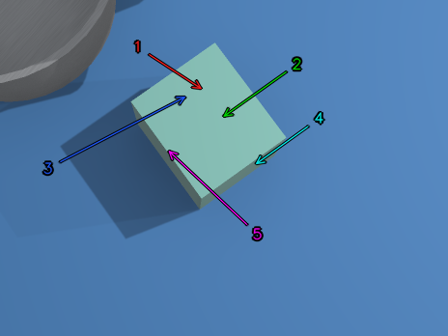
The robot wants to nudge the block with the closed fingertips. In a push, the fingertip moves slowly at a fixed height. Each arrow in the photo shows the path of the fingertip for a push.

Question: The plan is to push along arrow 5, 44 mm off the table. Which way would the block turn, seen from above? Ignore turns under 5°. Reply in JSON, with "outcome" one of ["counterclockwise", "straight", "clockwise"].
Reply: {"outcome": "clockwise"}
